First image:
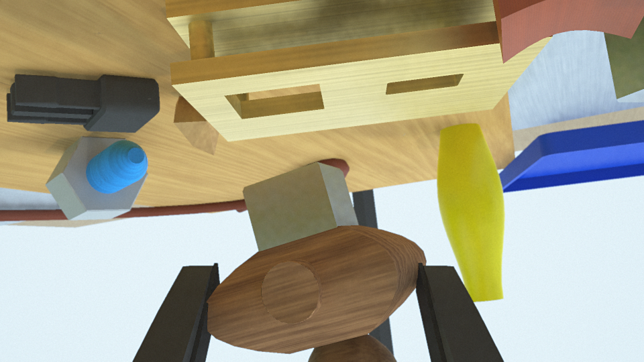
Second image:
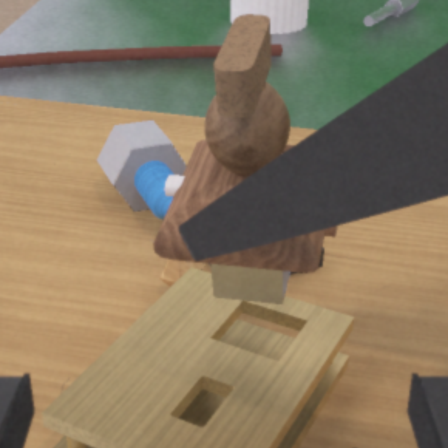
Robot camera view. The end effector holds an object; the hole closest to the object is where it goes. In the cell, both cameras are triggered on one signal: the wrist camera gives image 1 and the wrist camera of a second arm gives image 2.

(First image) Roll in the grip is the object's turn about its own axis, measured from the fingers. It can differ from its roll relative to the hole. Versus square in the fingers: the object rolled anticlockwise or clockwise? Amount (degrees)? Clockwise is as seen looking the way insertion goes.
19° anticlockwise
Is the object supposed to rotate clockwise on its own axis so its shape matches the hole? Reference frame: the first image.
yes
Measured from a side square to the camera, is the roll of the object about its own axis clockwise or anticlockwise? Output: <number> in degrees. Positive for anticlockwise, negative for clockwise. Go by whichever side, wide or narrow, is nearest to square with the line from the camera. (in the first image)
18
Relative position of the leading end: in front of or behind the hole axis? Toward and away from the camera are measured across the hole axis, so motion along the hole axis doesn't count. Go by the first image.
behind
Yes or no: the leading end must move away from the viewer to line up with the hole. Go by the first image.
no
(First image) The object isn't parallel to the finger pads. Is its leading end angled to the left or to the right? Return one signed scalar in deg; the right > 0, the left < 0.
-16
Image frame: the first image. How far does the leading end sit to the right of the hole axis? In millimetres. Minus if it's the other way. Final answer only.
1.9
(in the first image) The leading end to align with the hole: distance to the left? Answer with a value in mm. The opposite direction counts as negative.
1.9
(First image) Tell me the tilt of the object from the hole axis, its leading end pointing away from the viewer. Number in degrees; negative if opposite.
0
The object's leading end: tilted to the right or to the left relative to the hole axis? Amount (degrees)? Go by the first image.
10° left
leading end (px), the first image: [293, 177]
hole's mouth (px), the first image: [277, 102]
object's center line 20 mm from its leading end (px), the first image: [317, 261]
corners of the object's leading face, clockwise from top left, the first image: [244, 187], [316, 161], [339, 168], [274, 190]
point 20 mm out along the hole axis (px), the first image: [286, 187]
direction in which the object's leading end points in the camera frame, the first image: [-0.28, -0.95, 0.15]
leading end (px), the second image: [254, 278]
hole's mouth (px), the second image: [259, 329]
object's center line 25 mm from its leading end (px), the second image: [251, 204]
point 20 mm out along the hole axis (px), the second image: [263, 269]
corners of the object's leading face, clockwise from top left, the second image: [229, 254], [291, 260], [281, 304], [215, 297]
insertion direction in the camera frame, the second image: [-0.02, 0.85, 0.53]
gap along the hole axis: 17.6 mm
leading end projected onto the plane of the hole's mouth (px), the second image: [251, 330]
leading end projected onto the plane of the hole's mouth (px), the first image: [286, 103]
